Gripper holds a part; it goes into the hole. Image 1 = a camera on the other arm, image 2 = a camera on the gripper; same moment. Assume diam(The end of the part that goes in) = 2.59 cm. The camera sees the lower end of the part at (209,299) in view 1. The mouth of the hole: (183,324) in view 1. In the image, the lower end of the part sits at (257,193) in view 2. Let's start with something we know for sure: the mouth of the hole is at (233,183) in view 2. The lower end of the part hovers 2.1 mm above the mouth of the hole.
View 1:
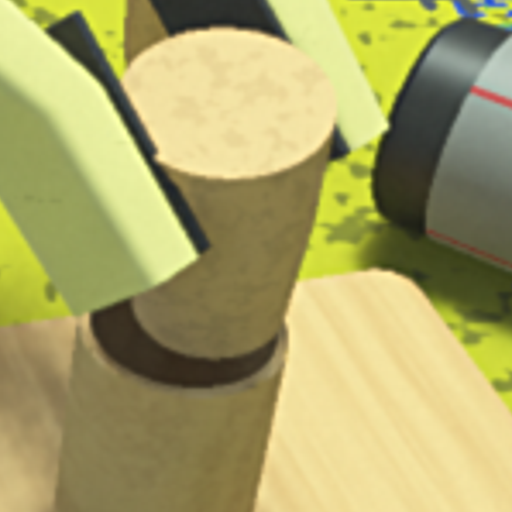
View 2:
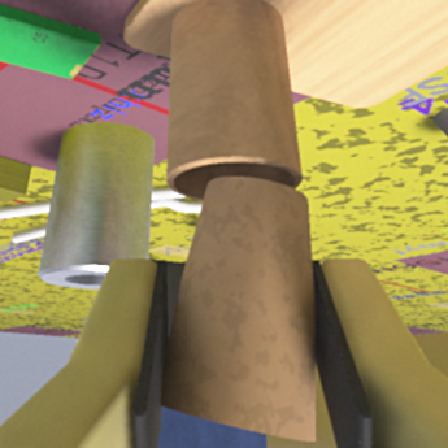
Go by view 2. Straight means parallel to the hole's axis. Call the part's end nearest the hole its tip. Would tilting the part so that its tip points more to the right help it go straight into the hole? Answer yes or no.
no
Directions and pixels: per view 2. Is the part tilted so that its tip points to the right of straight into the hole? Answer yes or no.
yes
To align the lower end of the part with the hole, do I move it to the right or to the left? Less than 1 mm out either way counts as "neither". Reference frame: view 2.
Left
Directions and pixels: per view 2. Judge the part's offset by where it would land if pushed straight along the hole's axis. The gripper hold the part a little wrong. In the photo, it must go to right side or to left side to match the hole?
Left side
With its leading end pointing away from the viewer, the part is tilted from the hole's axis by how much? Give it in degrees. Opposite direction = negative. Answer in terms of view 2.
-1
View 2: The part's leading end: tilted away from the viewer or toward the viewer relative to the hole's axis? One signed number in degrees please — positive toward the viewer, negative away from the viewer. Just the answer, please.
1
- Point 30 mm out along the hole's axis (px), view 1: (213,149)
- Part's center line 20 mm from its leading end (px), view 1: (218,199)
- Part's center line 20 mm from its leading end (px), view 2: (245,301)
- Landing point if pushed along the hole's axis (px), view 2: (256,184)
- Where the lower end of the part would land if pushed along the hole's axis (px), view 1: (207,310)
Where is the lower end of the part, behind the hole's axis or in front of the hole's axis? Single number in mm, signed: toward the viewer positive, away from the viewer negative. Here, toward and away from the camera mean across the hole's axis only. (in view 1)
-3.9
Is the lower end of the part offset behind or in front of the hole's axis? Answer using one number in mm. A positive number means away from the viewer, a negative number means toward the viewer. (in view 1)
3.9
